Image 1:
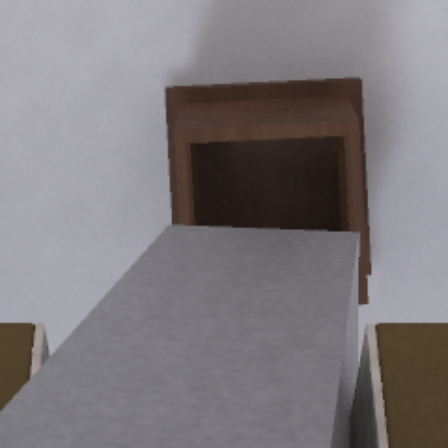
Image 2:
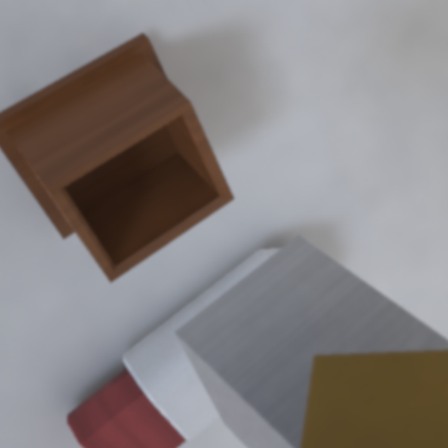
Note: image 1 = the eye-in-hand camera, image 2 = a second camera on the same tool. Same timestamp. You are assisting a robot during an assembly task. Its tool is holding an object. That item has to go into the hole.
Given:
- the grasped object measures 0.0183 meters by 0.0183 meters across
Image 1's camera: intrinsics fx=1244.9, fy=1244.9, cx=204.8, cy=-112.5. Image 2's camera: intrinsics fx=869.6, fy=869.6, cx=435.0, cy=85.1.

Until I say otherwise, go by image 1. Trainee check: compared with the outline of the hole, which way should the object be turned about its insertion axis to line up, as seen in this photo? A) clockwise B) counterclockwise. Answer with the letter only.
B

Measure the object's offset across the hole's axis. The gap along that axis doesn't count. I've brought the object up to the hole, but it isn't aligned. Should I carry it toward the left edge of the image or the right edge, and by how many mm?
The right edge, 1.7 mm

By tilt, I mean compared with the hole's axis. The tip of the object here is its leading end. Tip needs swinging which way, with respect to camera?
Toward the camera.

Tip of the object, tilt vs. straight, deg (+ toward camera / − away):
-6°

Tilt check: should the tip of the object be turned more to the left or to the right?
left

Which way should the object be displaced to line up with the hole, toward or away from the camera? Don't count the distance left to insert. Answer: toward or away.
toward

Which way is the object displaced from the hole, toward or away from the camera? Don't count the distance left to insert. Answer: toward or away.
away
